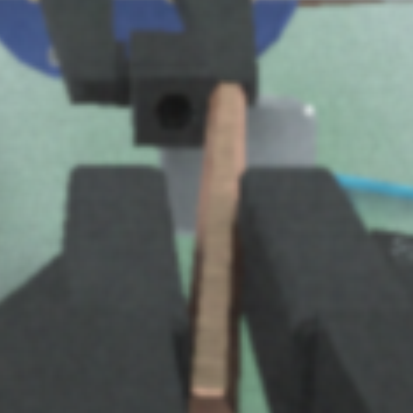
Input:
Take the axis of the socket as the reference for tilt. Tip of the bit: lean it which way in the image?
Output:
Left
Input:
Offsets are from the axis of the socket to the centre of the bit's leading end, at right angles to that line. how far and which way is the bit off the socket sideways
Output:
5.7 mm right
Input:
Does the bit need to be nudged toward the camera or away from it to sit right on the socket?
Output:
Away from it
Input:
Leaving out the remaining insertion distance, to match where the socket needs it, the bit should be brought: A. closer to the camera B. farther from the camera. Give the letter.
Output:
B
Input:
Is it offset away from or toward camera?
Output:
Toward
